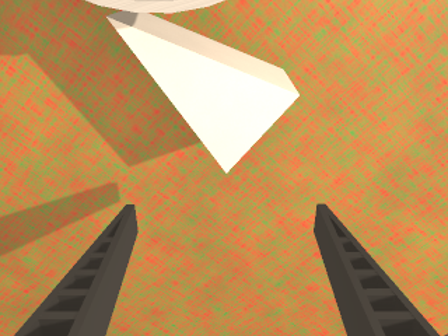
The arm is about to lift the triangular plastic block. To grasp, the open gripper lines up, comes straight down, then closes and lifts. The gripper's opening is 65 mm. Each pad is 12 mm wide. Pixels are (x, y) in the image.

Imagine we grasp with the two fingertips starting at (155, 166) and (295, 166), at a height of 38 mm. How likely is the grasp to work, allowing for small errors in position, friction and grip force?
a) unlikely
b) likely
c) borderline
c
